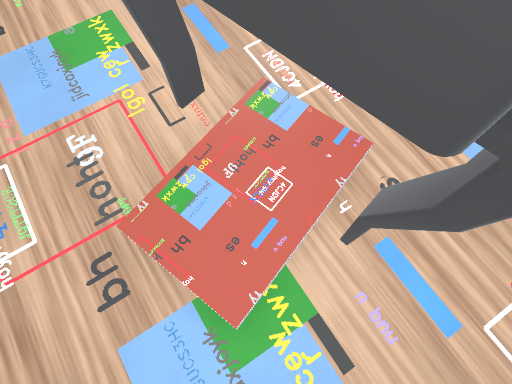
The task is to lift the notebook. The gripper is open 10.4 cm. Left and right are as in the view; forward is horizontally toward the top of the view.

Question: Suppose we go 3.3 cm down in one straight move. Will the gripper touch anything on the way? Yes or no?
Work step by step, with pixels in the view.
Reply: Path of the gripper's tip: [265, 157] to [264, 185]
Height above the table: 5.9 cm to 2.6 cm
Nothing is in the way.
Answer: No
